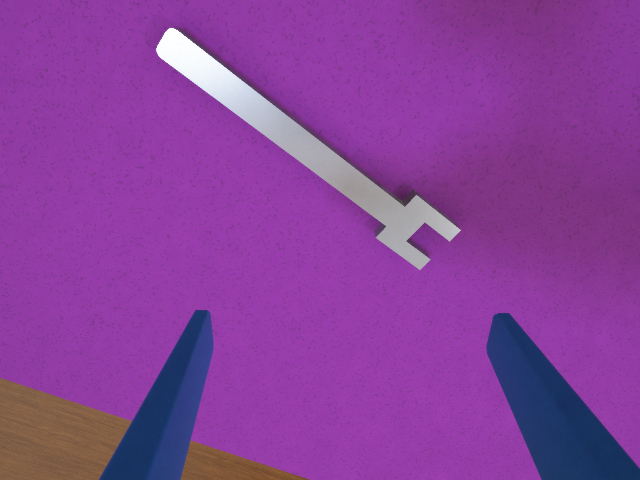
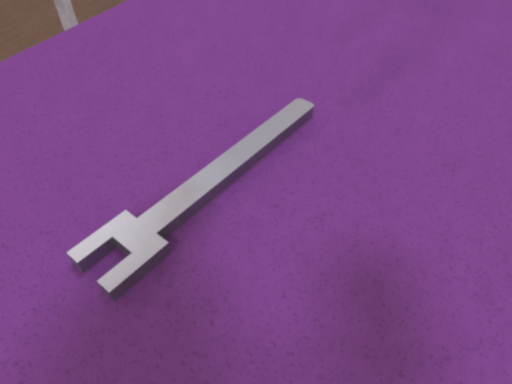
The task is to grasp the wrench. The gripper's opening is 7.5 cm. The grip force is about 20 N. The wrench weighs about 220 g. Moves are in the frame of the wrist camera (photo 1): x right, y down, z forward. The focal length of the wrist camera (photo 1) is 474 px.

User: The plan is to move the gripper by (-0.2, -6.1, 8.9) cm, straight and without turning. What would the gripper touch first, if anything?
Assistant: Nothing
